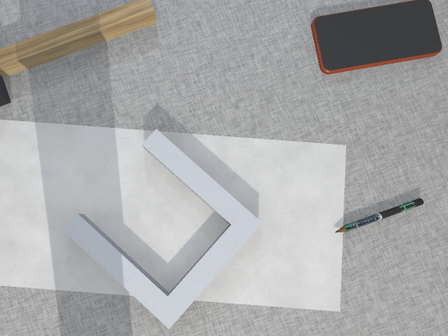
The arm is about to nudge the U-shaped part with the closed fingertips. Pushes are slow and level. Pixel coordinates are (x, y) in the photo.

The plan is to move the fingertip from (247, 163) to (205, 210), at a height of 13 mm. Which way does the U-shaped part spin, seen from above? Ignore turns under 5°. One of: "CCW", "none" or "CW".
none
